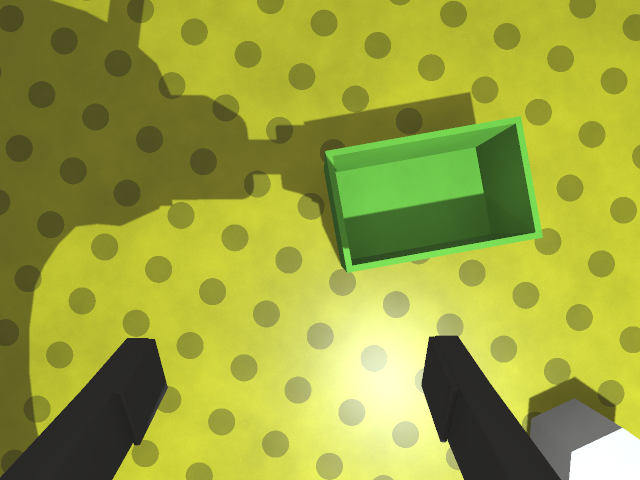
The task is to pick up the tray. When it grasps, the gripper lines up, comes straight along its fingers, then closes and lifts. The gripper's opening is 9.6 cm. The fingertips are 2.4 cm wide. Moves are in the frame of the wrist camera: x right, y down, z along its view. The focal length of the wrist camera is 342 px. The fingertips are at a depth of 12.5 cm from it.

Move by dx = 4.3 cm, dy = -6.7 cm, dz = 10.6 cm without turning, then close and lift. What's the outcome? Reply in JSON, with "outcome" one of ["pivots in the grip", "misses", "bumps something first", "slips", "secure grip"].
{"outcome": "secure grip"}

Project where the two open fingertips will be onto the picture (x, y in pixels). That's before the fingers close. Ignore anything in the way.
(298, 207) and (440, 206)

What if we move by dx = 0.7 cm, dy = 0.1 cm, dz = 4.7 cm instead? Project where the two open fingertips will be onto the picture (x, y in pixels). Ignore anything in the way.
(219, 331) and (409, 329)

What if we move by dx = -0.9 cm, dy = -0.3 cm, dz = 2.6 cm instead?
(168, 336) and (386, 334)

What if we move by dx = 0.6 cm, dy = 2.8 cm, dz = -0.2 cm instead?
(176, 443) and (442, 440)
